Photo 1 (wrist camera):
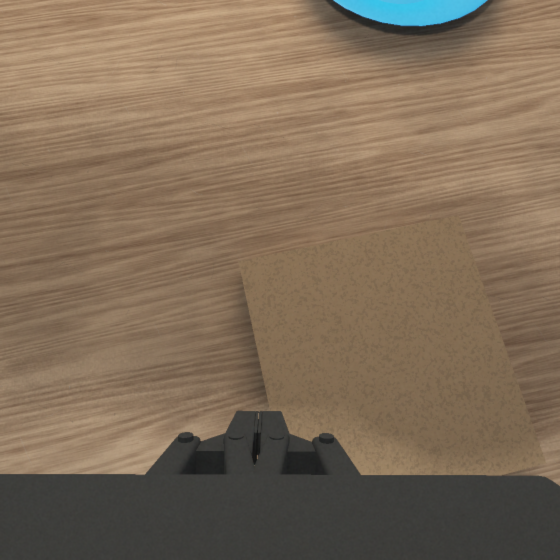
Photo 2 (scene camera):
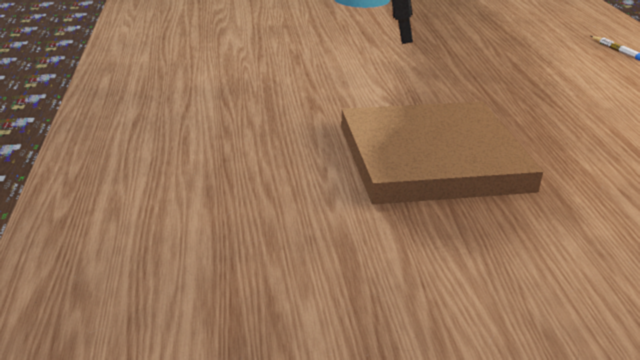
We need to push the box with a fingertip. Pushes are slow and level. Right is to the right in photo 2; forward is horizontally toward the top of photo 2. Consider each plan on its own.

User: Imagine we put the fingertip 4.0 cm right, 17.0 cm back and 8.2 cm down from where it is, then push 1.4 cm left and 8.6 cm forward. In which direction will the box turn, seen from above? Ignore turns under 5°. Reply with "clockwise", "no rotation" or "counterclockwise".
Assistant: no rotation

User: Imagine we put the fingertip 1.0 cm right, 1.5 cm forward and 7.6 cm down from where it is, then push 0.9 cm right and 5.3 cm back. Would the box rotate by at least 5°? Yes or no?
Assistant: No

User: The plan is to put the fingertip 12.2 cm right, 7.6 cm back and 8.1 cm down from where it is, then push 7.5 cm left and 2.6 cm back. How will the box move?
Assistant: It slides, and turns clockwise by about 25° (seen from above).
